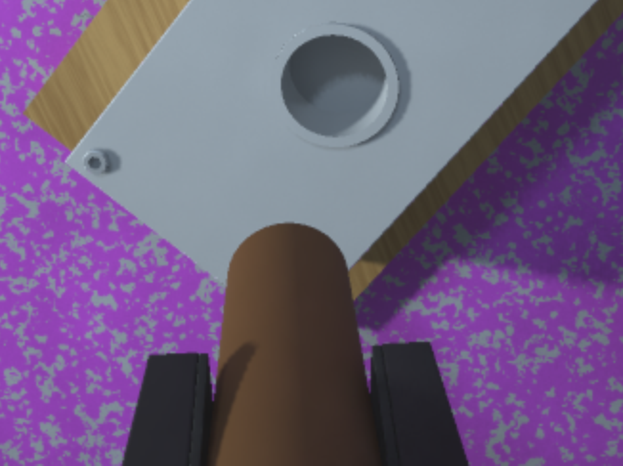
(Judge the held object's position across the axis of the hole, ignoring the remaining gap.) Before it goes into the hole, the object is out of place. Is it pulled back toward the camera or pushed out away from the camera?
Pushed out
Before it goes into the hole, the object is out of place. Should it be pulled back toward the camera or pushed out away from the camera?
Pulled back
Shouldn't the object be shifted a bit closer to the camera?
Yes
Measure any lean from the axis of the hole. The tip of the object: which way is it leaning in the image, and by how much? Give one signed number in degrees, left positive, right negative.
7°
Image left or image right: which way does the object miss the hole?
Image left
